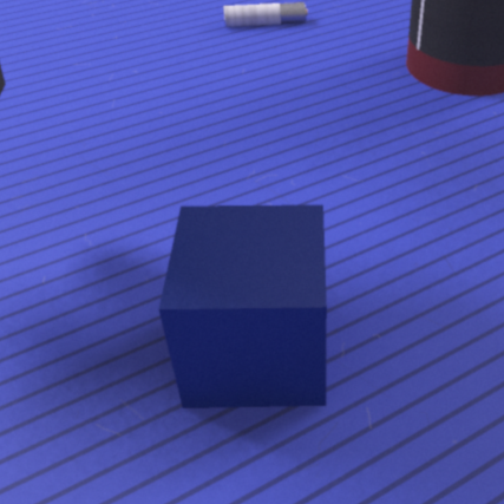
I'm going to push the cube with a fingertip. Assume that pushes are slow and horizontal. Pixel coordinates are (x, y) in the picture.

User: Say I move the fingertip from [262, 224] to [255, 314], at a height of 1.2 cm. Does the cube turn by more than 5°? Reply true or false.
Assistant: false
